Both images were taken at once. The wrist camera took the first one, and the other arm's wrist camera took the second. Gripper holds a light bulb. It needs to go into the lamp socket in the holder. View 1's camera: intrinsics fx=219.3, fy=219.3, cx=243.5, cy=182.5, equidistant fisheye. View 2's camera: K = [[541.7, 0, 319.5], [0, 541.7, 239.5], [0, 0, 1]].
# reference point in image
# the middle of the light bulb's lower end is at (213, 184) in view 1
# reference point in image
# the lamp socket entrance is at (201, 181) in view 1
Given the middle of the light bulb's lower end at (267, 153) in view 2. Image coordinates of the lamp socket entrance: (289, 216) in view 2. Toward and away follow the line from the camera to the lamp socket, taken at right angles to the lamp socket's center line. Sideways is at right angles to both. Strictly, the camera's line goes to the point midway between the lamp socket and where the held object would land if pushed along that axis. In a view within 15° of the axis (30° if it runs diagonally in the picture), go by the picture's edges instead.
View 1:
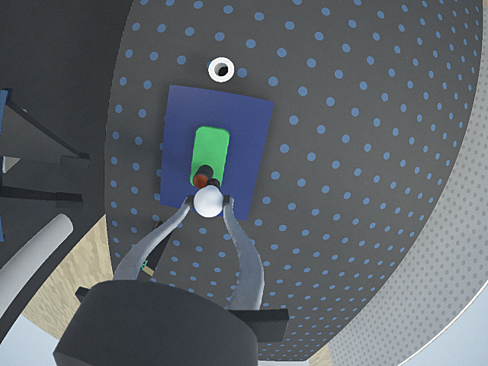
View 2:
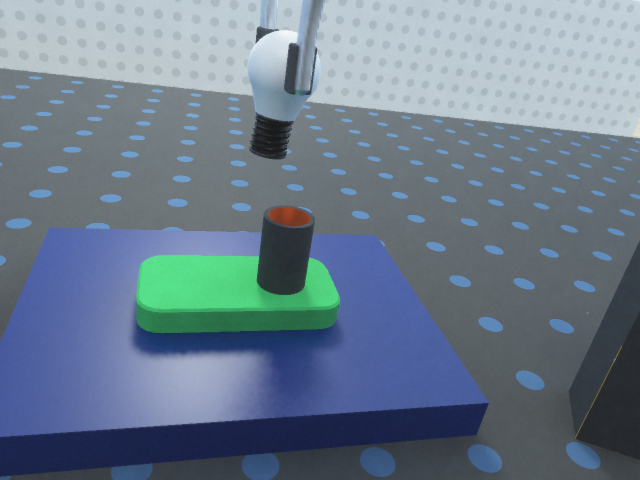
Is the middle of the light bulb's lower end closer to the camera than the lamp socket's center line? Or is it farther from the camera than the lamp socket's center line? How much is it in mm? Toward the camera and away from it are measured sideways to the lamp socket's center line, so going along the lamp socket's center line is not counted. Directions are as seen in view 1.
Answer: closer, 11 mm
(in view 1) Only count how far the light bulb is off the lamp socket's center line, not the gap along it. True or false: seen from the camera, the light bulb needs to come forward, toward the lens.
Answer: False
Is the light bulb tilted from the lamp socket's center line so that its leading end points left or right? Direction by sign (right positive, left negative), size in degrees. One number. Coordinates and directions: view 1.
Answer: -3
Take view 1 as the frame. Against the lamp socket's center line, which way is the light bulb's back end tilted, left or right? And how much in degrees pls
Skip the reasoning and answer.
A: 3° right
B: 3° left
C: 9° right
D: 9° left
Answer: A
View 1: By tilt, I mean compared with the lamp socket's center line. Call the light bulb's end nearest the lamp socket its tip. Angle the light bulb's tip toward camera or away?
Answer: away
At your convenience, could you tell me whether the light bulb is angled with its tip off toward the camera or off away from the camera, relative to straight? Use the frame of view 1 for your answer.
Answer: Toward
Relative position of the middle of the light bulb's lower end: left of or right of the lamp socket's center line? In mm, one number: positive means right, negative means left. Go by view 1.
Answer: 12
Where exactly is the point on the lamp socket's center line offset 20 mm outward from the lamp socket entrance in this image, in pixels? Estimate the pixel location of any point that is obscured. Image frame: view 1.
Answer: (196, 189)
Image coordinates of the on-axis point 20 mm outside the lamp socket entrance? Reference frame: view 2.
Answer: (296, 163)
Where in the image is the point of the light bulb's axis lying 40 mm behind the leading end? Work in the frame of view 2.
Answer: (291, 37)
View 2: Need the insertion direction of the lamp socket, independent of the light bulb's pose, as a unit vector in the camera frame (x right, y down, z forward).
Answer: [-0.15, 0.88, 0.45]
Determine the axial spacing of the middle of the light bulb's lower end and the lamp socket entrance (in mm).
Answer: 18 mm
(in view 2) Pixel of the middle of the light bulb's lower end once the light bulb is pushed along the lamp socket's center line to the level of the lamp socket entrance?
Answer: (262, 198)
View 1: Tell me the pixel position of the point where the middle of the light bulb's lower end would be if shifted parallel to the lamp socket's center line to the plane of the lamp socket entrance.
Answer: (215, 177)
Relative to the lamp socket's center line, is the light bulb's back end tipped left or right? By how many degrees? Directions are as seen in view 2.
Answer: right, 5°
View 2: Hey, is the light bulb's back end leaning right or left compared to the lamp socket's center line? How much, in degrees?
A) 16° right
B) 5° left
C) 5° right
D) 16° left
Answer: C
